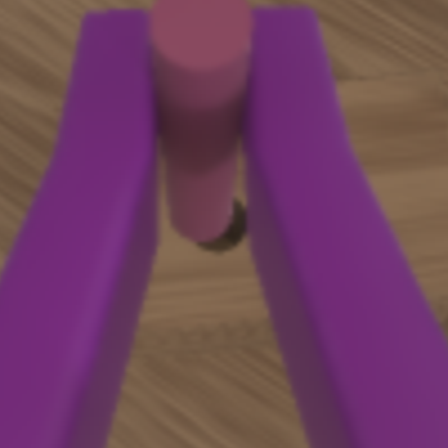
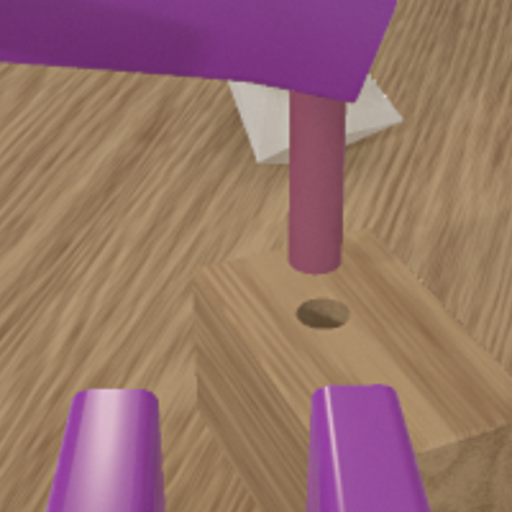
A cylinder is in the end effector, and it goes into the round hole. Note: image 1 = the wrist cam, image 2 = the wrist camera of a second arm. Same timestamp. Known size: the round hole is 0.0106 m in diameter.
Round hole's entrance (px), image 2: (323,313)
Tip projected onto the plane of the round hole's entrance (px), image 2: (314,306)
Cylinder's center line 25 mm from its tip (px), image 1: (200,164)
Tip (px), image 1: (199,210)
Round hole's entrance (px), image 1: (217,222)
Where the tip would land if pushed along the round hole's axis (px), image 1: (199,226)
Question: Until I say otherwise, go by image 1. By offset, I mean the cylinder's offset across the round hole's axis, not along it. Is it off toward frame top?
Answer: No
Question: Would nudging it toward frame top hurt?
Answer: No
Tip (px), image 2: (315,259)
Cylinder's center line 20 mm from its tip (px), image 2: (316,168)
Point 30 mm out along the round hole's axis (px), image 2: (326,179)
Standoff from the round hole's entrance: 10.8 mm
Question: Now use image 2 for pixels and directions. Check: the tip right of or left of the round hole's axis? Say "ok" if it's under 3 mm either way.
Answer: ok
